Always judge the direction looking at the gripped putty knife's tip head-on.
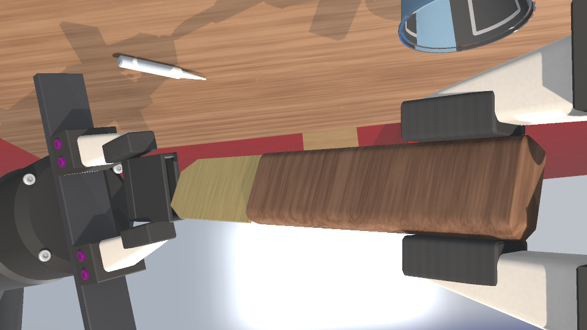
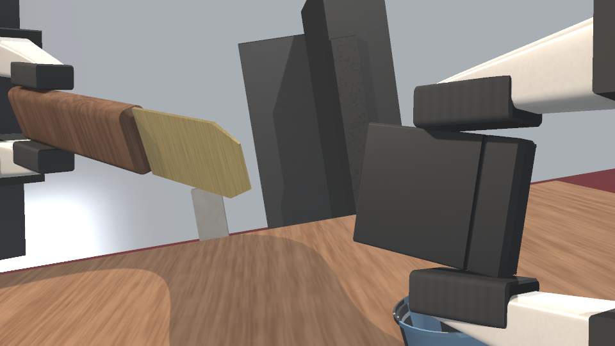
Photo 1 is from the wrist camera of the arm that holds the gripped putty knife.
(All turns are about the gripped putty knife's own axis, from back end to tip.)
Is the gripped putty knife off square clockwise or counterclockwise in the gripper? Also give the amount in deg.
Counterclockwise, 20°
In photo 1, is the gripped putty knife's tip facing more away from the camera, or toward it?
Away
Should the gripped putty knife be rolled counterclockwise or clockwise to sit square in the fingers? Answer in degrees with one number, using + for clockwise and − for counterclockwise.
20
